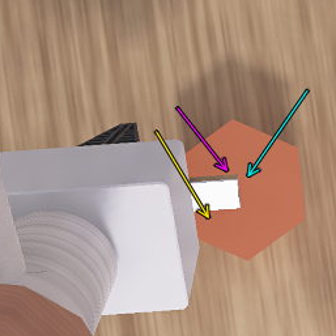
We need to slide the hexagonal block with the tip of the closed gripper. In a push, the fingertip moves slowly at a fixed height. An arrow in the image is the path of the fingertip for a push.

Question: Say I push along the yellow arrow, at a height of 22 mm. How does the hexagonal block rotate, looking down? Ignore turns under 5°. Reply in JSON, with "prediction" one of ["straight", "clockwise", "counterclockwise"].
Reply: {"prediction": "counterclockwise"}
